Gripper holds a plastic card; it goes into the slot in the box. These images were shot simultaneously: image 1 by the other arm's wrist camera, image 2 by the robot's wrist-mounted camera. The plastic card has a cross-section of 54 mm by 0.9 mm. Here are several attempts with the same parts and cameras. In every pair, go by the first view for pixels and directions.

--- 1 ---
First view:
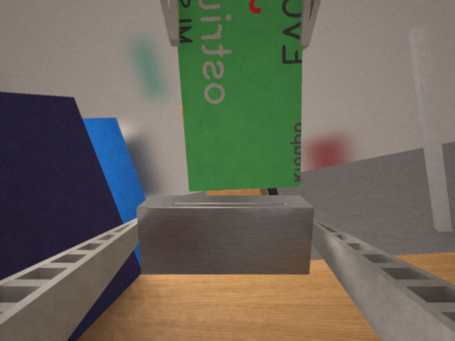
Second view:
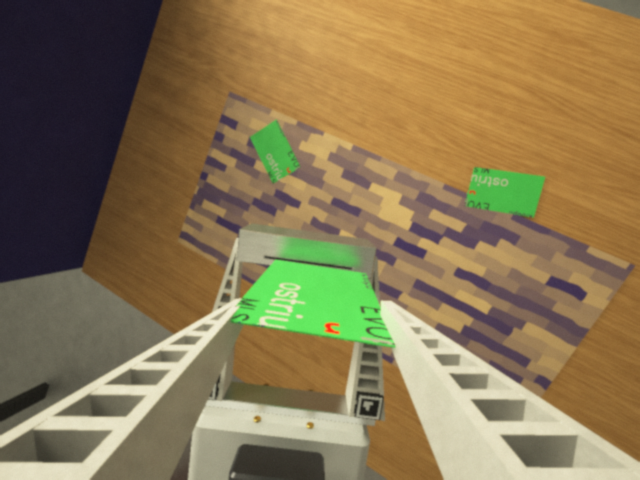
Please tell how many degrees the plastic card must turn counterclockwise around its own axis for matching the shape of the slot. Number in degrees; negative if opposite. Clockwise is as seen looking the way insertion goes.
0
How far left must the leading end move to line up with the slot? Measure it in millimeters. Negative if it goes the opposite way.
7.3
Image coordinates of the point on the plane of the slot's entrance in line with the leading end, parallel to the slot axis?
[244, 203]
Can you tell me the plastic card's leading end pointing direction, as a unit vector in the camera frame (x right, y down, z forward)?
[0.05, 0.98, 0.18]

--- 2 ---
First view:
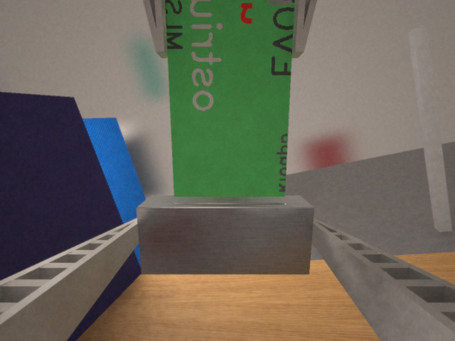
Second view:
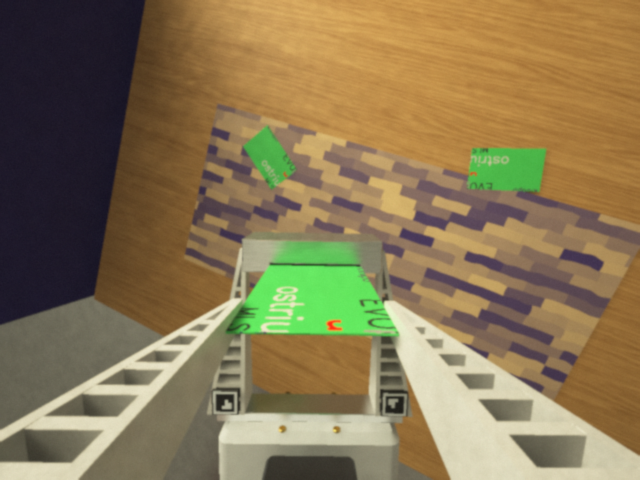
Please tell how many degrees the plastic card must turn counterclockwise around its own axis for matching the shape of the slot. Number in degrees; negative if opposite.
0
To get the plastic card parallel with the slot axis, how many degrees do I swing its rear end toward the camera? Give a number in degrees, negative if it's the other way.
0
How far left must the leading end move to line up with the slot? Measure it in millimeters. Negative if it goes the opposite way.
0.0
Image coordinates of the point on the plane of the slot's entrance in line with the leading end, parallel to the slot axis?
[229, 203]
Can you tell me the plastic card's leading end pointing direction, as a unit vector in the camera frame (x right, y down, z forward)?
[0.00, 0.98, 0.18]
